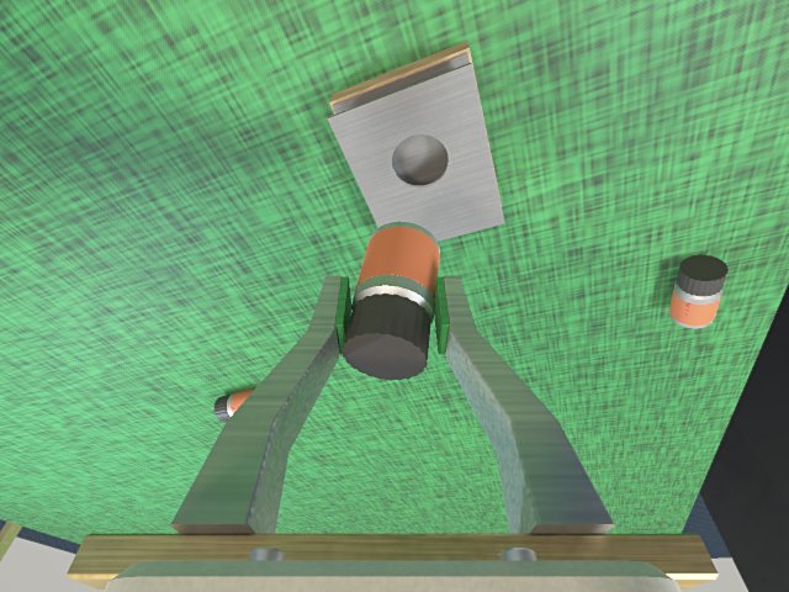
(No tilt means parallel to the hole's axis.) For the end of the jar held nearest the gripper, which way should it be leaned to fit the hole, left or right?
right
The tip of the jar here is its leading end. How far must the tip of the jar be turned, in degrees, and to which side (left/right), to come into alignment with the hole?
7 degrees, left
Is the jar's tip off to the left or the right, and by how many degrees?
The right, 7°
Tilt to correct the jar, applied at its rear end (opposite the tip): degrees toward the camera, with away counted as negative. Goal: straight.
4°
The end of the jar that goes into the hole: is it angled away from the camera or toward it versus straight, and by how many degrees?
Toward the camera, 4°
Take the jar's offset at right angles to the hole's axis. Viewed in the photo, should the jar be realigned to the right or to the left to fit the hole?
Right
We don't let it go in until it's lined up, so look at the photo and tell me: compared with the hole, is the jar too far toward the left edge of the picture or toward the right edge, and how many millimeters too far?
Toward the left edge, 5.9 mm
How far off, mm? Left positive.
5.9 mm
